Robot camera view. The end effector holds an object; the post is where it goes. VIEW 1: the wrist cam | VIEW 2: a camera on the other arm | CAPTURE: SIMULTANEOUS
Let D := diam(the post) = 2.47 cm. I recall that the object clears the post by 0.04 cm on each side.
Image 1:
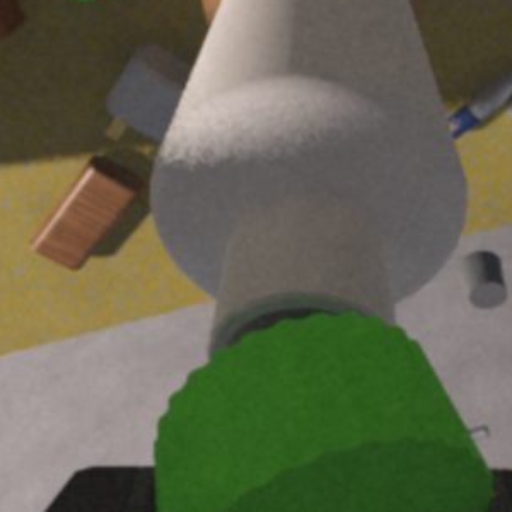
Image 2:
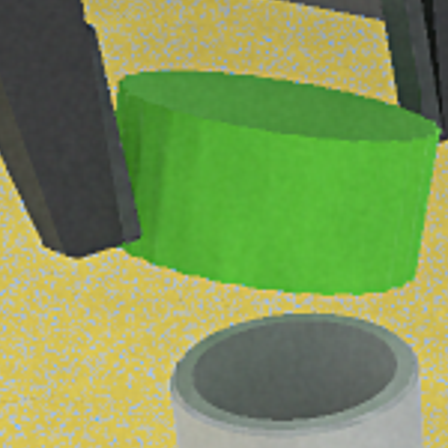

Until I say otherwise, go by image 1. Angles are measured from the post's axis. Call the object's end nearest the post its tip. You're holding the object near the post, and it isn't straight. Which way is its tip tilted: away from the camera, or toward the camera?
away

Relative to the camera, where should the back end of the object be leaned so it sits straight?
Away from the camera

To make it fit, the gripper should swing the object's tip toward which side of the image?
Right

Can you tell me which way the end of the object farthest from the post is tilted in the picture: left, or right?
Right

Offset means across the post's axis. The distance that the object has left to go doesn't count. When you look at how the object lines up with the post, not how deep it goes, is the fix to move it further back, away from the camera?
Yes

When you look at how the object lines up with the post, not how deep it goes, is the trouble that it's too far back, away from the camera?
No
